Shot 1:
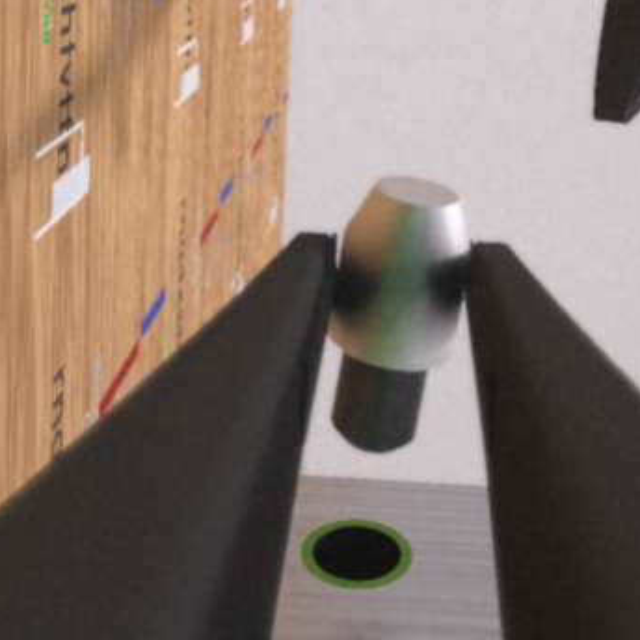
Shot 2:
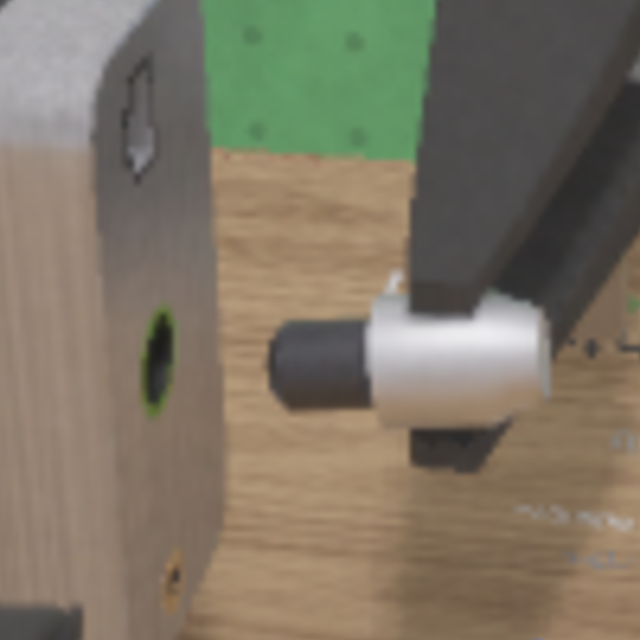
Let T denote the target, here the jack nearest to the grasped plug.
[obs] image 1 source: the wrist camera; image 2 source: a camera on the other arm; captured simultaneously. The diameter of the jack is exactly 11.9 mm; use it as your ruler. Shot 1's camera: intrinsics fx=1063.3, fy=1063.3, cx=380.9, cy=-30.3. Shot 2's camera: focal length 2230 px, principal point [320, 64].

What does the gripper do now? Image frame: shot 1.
Swing the grasped plug's back end 8 degrees left and 3 degrees to the far side, pivoting on its leading end. Shift the grasped plug 1 mm left and 1 mm to the near side. Then slide it straight in.
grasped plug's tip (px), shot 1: [371, 435]
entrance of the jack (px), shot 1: [356, 552]
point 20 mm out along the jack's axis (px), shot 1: [363, 406]
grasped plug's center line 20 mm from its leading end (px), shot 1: [398, 294]
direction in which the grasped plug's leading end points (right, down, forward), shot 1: [-0.18, 0.98, 0.12]
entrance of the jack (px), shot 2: [158, 360]
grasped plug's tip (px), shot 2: [275, 367]
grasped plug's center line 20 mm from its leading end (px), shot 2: [430, 360]
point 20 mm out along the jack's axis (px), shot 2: [309, 375]
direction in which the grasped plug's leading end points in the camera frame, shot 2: [-0.97, 0.08, 0.23]
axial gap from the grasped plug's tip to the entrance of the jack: 16 mm
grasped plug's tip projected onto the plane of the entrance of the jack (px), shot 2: [156, 356]
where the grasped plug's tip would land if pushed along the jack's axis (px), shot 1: [365, 549]

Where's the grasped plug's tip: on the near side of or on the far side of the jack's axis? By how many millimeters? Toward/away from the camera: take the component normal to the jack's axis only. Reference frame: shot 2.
1 mm to the near side

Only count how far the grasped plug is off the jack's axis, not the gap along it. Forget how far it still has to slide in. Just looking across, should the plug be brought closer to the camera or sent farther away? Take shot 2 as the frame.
farther away
